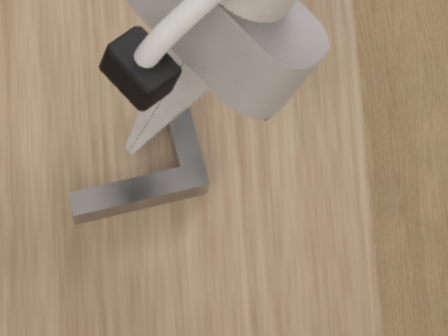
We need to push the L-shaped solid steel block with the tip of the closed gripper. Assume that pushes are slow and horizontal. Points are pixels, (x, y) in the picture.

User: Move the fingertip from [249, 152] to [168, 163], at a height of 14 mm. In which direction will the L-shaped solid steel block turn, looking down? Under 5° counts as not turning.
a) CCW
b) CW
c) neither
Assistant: c
